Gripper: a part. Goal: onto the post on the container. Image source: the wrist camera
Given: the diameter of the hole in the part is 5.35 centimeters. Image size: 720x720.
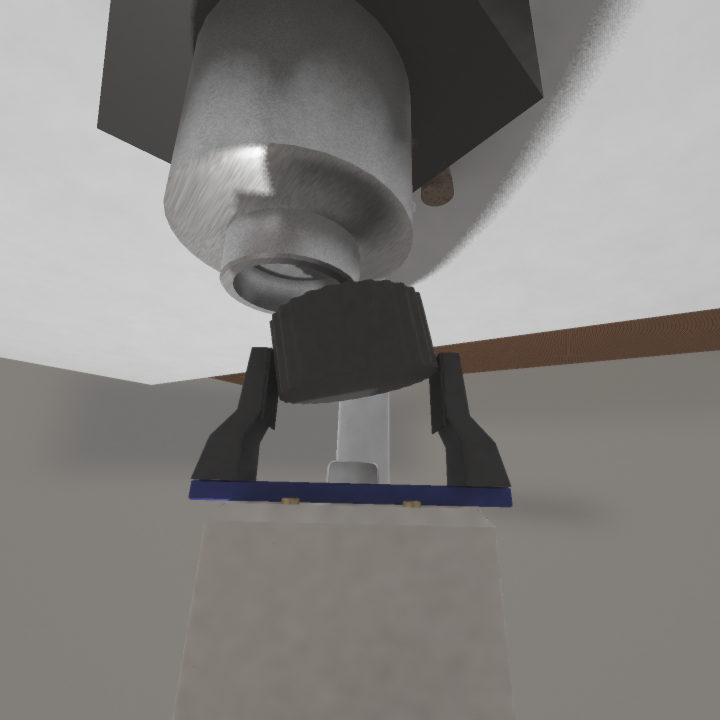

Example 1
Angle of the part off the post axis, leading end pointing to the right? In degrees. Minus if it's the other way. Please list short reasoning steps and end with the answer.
Leading end at (346, 317)
20 mm back along its center line: (355, 366)
If it were straight, that would be at (345, 366)
The difference has a component of 10.8 px to the right
At about 2.66 px/mm, that's 10.8 / 2.66 = 4.1 mm
Its rear end leans asin(4.1 / 20) = 12° that way, so its leading end points to the left
Final answer: -12
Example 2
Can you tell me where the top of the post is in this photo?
(291, 293)
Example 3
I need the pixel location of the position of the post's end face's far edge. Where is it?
(294, 317)
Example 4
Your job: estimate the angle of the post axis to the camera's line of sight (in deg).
64
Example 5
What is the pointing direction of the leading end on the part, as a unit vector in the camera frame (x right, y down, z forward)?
[-0.18, -0.95, 0.25]
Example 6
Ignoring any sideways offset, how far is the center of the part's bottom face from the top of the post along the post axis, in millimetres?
8.2 mm
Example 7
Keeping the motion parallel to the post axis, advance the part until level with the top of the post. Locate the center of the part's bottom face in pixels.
(347, 297)
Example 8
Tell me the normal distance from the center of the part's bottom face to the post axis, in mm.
22.0
